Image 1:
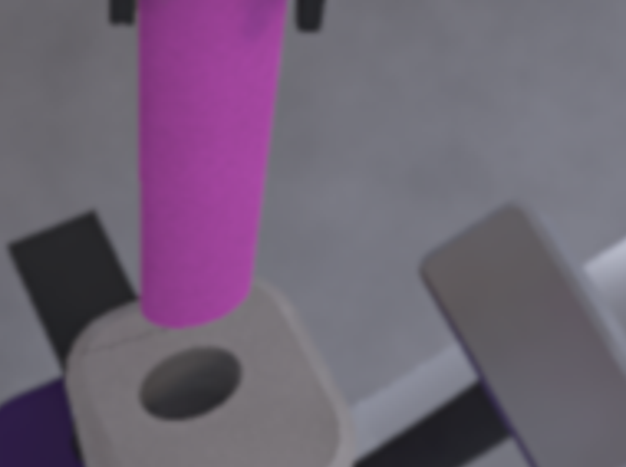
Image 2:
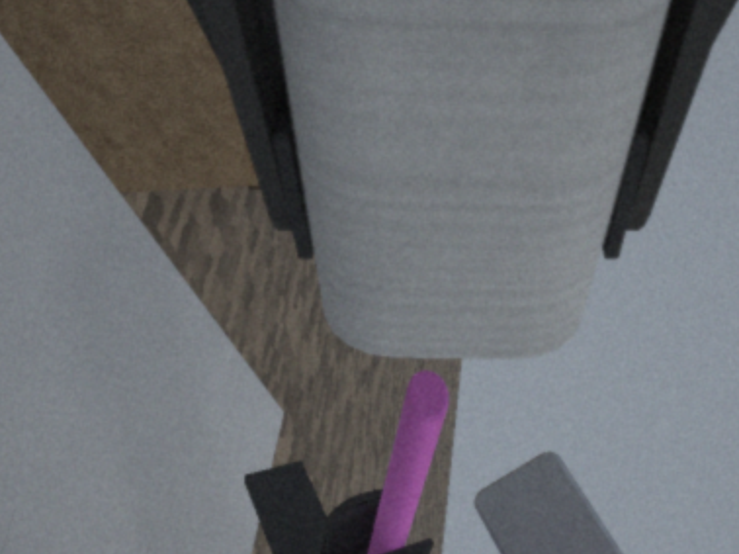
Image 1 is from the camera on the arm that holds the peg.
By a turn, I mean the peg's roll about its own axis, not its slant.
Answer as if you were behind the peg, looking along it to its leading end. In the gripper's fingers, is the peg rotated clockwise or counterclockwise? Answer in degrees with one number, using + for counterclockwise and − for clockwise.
27
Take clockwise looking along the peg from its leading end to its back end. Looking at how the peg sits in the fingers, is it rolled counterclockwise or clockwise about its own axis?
Clockwise
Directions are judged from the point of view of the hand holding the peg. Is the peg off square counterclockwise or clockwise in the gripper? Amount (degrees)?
Counterclockwise, 27°
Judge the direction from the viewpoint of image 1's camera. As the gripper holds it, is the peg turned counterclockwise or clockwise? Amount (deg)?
Counterclockwise, 27°
